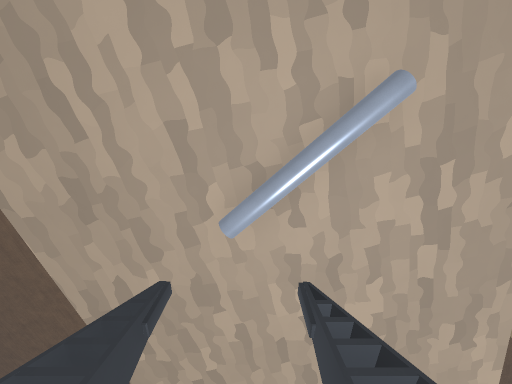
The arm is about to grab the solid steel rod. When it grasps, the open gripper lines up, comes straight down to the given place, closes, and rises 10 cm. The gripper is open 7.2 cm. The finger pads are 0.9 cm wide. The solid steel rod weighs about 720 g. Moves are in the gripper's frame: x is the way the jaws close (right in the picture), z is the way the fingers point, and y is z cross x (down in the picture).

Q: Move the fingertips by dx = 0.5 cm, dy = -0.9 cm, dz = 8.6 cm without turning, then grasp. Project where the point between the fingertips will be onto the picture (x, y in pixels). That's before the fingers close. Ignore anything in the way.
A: [248, 211]

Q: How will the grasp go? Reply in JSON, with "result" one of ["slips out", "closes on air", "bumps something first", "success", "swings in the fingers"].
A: {"result": "slips out"}
